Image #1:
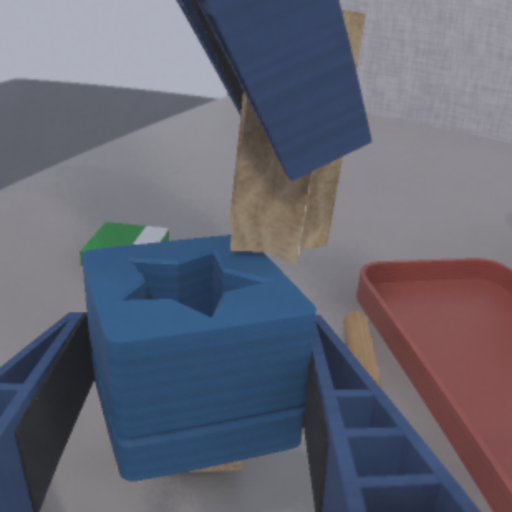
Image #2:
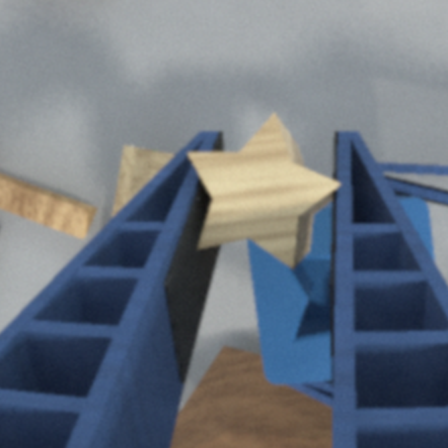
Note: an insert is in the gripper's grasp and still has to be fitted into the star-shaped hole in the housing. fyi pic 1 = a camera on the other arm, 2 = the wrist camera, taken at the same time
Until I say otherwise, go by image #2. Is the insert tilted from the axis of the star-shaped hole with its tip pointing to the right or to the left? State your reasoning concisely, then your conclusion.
Tip at (286, 199)
30 mm back along its center line: (268, 195)
If it were straight, that would be at (261, 210)
The difference has a component of 7.4 px to the right
At about 7.36 px/mm, that's 7.4 / 7.36 = 1.0 mm
Its rear end leans asin(1.0 / 30) = 2° that way, so its tip points to the left
Answer: left
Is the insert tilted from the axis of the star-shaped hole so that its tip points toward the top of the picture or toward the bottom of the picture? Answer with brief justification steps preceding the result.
Tip at (286, 199)
30 mm back along its center line: (268, 195)
If it were straight, that would be at (261, 210)
The difference has a component of 14.6 px toward the top of the picture
At about 7.38 px/mm, that's 14.6 / 7.38 = 2.0 mm
Its rear end leans asin(2.0 / 30) = 4° that way, so its tip points toward the bottom of the picture
Answer: down
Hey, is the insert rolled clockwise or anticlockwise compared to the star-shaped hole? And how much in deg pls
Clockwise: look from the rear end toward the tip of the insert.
0 deg
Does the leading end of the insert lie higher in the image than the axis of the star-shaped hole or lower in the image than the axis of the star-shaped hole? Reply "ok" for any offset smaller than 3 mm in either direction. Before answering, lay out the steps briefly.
Tip at (286, 199), star-shaped hole at (345, 294)
Gap along the axis ≈ 1.3 mm
Pushed straight in, it lands at (287, 199)
Its miss has a component of 95.0 px toward the top of the picture
Scale that way ≈ 5.59 px/mm
Offset = 95.0 / 5.59 = 17.0 mm
Answer: higher
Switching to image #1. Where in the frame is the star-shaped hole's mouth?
(188, 278)
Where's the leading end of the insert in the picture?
(273, 240)
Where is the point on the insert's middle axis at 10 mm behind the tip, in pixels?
(280, 188)
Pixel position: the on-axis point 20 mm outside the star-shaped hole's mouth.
(188, 157)
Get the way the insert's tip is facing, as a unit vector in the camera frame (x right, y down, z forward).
[-0.11, 0.88, 0.46]
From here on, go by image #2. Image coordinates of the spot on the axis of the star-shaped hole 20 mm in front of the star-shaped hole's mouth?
(341, 317)
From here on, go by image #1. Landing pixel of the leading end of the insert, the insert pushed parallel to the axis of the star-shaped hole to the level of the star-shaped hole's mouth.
(273, 247)
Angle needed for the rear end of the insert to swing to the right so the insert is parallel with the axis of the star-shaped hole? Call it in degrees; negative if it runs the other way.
-4
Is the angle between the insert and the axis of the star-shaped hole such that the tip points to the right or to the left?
left
